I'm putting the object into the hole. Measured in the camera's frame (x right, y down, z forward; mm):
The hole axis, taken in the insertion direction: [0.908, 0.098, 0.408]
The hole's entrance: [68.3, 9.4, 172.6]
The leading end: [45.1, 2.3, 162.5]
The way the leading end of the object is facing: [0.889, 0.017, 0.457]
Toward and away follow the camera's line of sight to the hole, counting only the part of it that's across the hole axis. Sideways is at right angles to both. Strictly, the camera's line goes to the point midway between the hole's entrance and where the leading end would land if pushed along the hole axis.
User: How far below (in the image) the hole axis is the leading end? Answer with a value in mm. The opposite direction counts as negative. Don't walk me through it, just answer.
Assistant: -4.5

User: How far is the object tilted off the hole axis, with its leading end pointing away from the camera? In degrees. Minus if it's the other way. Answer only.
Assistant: 3

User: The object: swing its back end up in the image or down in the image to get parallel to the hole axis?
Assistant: Up

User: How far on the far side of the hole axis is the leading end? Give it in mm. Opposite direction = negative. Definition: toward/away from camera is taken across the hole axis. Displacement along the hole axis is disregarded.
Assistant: 0.4
